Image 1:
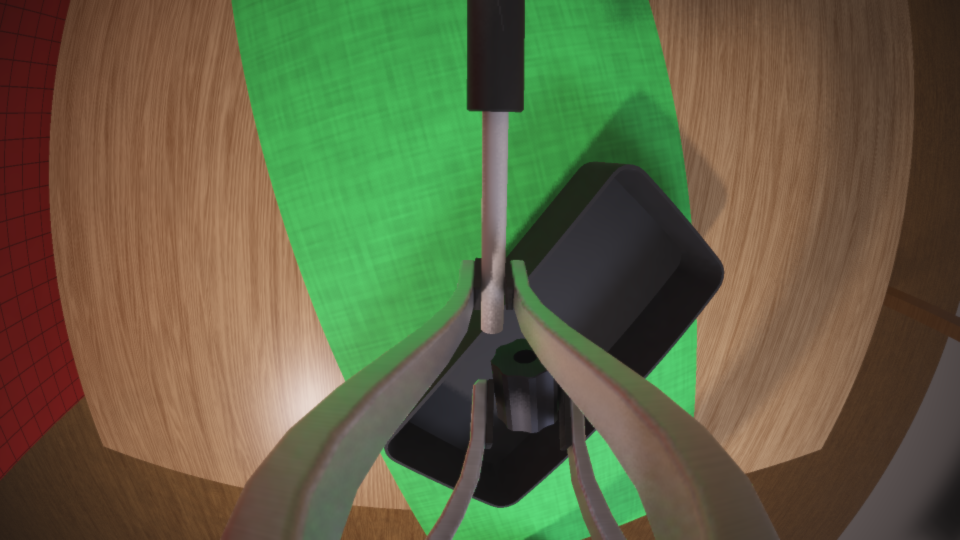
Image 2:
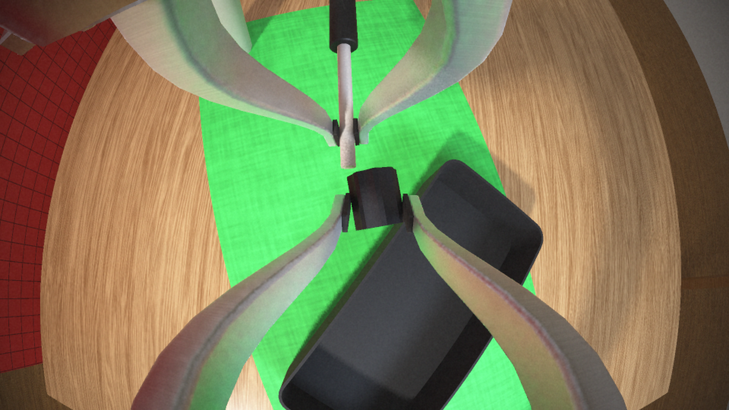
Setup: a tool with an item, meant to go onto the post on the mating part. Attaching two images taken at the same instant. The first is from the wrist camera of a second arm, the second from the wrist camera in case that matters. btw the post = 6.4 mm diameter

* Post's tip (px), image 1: (492, 328)
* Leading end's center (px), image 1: (525, 356)
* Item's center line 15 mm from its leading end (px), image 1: (528, 396)
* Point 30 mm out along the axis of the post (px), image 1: (490, 406)
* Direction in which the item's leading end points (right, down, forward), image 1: [-0.12, -0.91, -0.39]
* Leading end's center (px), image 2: (371, 173)
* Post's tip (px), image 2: (348, 167)
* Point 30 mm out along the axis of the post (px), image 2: (352, 240)
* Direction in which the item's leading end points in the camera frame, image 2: [-0.17, -0.98, 0.08]
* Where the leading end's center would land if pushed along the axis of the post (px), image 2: (370, 161)
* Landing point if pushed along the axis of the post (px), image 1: (526, 342)
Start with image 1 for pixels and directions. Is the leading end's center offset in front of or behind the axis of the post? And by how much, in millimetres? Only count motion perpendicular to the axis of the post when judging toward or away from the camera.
7.1 mm in front
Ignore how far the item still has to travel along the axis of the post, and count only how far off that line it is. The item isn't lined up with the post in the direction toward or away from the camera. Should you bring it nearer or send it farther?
Farther
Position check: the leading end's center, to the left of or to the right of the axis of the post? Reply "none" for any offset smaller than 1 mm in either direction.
Right
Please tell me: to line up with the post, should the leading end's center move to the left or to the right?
Left
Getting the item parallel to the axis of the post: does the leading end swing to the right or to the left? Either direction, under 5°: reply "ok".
Right
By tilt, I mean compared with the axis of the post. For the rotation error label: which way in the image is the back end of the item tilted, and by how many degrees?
Right, 7°
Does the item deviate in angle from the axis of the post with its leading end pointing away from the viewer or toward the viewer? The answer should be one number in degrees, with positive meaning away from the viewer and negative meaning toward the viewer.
-1
